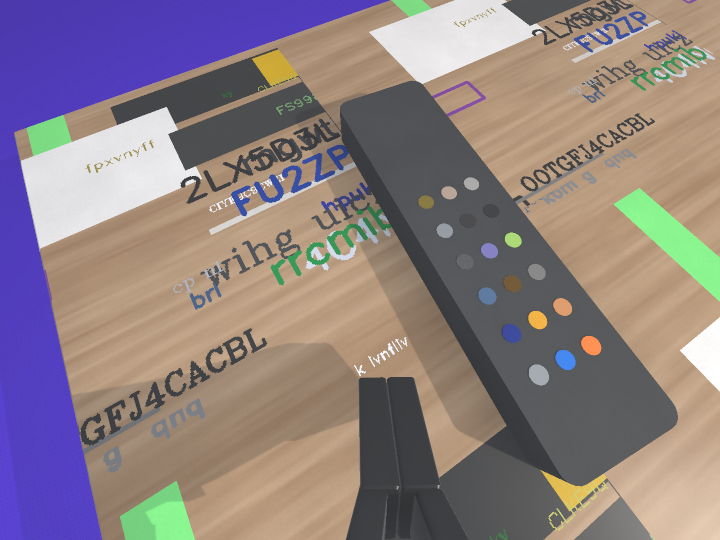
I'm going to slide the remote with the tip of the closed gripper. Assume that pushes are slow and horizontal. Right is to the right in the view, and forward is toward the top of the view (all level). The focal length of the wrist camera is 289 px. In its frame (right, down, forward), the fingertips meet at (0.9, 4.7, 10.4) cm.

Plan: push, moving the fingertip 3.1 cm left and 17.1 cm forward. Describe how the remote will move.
It slides along with almost no turn.

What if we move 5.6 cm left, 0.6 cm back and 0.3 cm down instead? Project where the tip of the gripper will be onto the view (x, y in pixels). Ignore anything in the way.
(231, 417)
